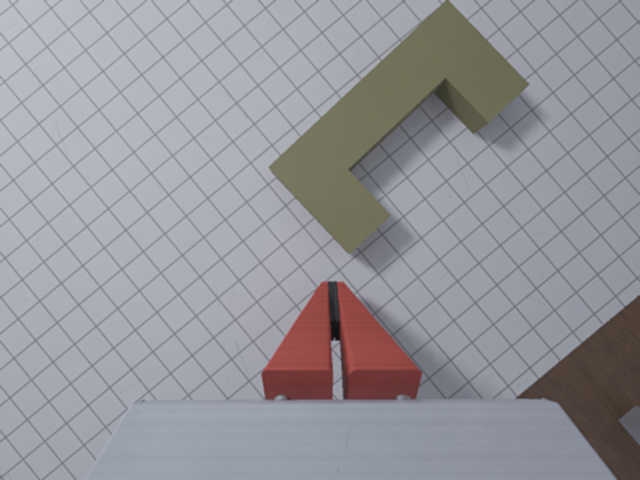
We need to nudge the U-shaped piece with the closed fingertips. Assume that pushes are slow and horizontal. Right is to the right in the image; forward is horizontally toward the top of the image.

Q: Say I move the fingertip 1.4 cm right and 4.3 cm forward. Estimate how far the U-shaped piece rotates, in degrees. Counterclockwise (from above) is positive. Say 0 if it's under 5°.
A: 0

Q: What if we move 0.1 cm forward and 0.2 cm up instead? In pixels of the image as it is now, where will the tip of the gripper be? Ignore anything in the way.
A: (332, 288)

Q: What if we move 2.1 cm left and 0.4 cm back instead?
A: (292, 298)

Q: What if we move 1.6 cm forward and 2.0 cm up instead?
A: (334, 261)
